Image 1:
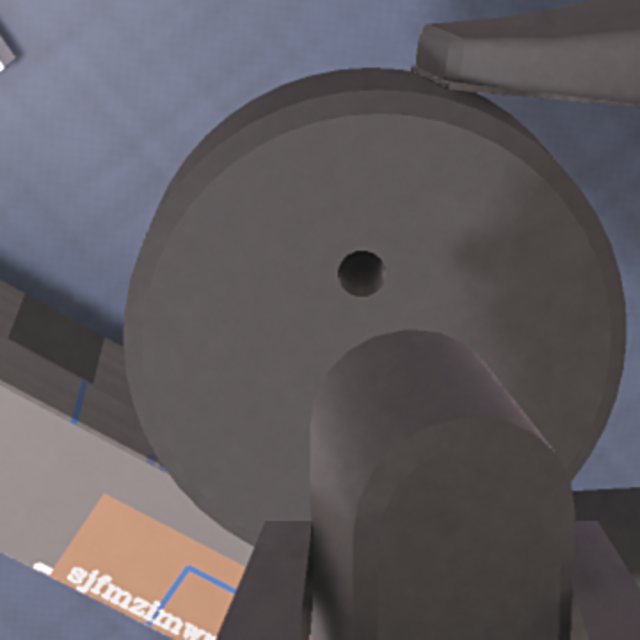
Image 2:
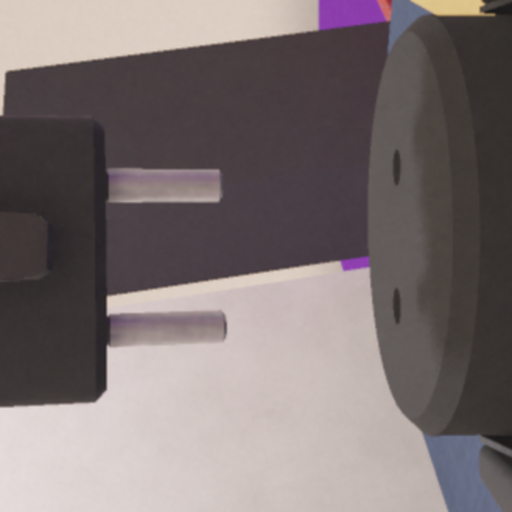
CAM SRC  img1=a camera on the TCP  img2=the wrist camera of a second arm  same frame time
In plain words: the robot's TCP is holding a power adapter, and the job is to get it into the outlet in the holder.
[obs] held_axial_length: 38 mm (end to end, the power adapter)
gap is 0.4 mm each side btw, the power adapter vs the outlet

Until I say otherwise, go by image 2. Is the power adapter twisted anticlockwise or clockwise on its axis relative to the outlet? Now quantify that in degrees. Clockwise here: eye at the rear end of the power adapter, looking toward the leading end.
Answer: anticlockwise, 7.9°

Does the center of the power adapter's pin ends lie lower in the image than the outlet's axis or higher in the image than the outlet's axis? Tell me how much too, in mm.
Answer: lower, 2.3 mm

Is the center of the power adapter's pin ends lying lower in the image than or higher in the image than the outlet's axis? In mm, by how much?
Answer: lower, 2.3 mm

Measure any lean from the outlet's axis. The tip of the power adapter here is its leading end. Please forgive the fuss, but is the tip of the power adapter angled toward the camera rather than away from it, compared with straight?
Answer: No

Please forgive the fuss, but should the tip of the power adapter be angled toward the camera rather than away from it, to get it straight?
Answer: Yes

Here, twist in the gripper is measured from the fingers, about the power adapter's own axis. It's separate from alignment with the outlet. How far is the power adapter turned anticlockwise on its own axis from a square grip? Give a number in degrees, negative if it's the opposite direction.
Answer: -0.1

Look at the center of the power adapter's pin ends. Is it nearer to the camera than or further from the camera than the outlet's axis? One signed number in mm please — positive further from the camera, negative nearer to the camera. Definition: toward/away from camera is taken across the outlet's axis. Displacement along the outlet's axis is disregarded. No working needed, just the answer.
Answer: -1.0

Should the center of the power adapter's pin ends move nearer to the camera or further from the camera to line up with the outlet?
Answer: further

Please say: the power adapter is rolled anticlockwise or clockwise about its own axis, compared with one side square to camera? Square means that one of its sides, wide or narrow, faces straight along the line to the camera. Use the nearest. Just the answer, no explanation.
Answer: anticlockwise
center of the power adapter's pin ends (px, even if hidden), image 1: [366, 464]
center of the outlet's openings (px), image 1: [350, 358]
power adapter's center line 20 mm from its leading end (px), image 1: [413, 562]
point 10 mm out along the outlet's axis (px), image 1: [353, 389]
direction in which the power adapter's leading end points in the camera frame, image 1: [-0.19, -0.19, 0.96]
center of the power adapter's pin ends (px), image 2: [223, 255]
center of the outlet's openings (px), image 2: [396, 236]
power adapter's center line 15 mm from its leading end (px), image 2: [109, 257]
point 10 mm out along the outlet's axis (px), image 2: [324, 237]
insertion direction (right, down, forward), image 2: [1.00, -0.01, 0.06]
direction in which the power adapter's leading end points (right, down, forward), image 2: [0.98, -0.01, 0.20]
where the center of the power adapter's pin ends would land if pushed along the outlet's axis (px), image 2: [398, 253]
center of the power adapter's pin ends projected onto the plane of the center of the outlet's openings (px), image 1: [357, 379]

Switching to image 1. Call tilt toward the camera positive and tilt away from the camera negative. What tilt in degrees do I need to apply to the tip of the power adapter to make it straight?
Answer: -1.9°

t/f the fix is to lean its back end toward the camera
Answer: true
